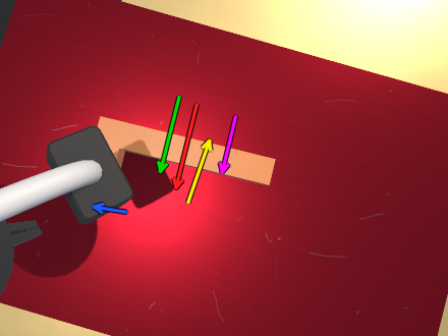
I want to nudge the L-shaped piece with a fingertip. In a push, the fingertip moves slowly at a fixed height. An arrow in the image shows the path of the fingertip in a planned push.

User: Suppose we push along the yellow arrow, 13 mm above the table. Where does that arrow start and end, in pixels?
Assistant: From (188, 202) to (209, 140)

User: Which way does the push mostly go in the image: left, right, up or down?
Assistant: up

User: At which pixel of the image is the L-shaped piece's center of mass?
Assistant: (163, 158)

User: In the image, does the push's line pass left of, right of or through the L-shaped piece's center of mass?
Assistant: Right of it

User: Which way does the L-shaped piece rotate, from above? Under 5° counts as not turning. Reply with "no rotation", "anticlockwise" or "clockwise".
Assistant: anticlockwise
